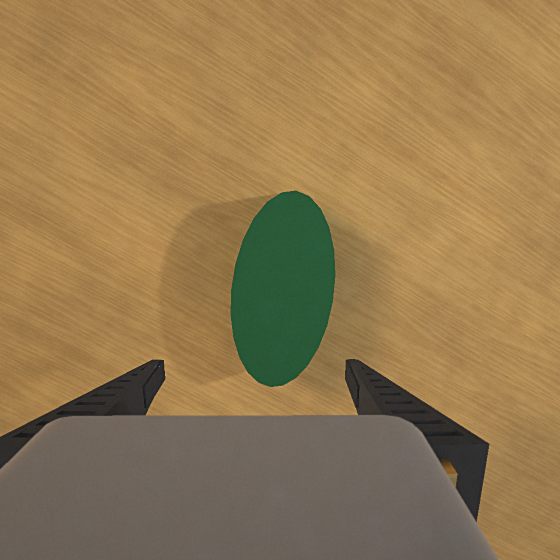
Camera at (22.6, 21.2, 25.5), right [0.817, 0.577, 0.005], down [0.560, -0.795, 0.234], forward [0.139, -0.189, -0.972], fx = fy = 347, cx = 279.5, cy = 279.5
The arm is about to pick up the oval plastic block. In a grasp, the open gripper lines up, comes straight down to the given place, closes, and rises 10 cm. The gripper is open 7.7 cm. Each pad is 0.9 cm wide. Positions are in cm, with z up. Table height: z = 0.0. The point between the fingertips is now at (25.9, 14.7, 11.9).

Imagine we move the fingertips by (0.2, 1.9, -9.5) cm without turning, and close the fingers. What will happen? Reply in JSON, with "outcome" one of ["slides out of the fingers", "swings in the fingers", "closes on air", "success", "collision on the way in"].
{"outcome": "success"}

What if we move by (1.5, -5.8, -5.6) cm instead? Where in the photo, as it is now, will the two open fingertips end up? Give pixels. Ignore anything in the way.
(166, 408) and (290, 408)

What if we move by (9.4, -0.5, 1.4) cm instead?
(339, 508) and (518, 507)

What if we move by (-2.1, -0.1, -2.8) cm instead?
(144, 320) and (300, 320)

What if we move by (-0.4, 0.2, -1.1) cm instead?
(166, 351) and (336, 350)
